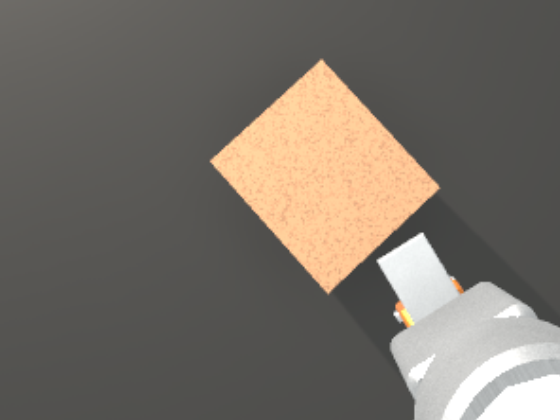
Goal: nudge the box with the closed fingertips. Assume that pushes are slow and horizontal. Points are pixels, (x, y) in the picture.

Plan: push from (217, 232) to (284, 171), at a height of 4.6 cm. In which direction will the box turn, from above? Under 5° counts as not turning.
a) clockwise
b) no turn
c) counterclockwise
a
